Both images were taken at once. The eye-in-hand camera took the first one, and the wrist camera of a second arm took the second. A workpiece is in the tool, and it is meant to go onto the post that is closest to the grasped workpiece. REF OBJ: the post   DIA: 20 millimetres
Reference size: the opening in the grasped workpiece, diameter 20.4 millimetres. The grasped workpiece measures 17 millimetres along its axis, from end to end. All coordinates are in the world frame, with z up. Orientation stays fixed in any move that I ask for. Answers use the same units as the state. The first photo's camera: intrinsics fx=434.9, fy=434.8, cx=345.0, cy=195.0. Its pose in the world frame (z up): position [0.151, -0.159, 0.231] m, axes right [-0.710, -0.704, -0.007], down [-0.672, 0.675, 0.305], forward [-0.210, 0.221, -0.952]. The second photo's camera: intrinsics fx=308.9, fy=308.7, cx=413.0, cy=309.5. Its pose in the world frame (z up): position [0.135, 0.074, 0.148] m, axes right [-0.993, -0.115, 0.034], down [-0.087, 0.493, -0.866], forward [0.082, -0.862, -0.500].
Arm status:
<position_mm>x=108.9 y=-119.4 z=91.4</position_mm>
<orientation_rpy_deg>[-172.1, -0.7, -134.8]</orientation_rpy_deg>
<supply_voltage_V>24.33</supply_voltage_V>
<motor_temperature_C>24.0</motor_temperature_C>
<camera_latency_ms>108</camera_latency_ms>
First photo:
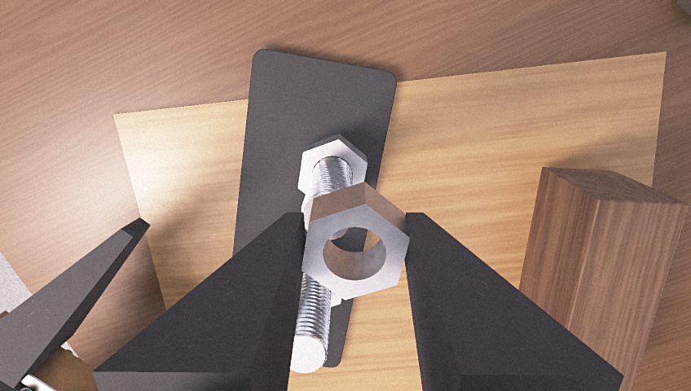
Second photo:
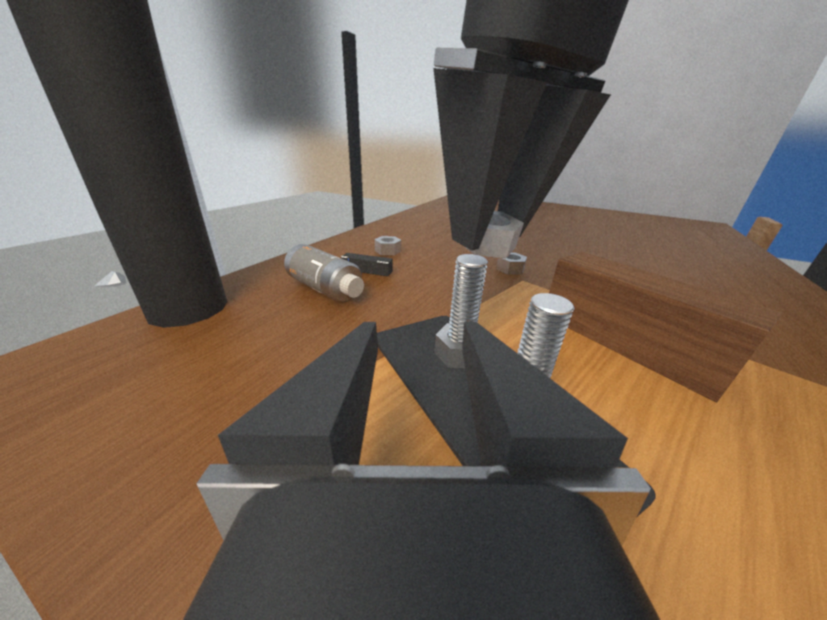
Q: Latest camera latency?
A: 108 ms
